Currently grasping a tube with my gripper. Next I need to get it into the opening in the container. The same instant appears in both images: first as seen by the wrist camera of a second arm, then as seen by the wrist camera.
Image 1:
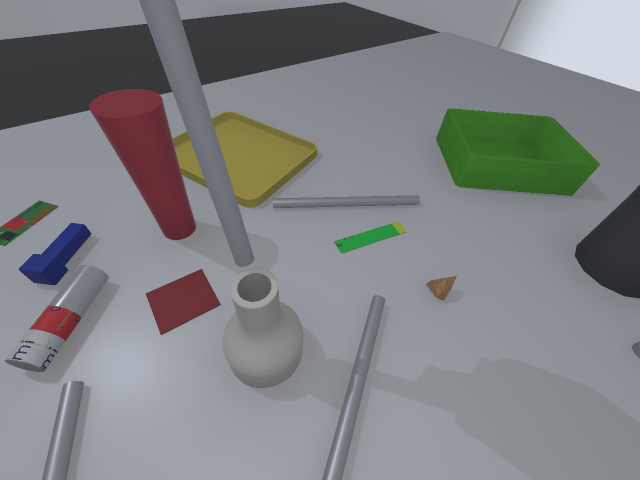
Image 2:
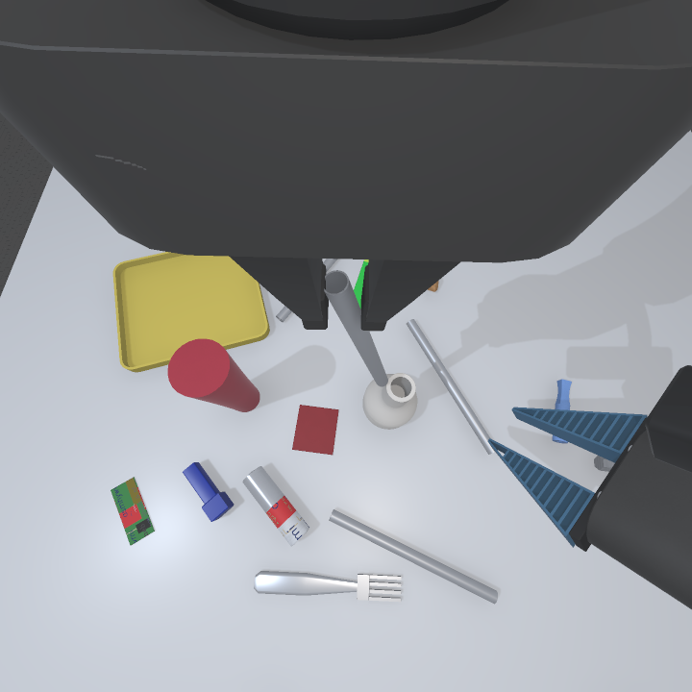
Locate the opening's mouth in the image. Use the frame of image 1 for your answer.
[254, 286]
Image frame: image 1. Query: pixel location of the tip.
[244, 260]
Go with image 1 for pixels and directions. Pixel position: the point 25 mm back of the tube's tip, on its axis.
[231, 221]
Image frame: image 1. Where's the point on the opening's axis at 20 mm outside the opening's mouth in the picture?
[250, 262]
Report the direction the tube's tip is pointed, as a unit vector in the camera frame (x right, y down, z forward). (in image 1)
[0.09, 0.77, 0.63]
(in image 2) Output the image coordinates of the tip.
[381, 380]
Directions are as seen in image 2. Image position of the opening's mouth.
[401, 387]
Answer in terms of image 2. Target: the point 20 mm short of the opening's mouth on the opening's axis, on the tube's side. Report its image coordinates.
[405, 381]
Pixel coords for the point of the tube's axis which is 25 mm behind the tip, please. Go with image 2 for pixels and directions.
[378, 372]
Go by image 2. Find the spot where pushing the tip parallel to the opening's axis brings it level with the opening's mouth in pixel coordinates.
[381, 381]
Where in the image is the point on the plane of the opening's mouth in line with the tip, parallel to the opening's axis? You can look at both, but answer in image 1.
[245, 263]
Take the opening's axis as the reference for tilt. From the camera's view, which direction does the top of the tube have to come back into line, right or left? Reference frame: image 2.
Right
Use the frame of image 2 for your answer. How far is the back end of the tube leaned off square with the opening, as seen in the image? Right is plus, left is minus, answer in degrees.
-13°
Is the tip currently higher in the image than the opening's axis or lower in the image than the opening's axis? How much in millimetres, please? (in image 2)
4.7 mm higher
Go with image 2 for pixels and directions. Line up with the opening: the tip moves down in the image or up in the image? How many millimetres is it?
4.7 mm down
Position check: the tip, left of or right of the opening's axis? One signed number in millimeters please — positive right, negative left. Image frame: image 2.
-15.4
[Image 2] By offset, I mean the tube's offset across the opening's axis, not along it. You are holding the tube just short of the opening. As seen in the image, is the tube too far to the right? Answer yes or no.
No
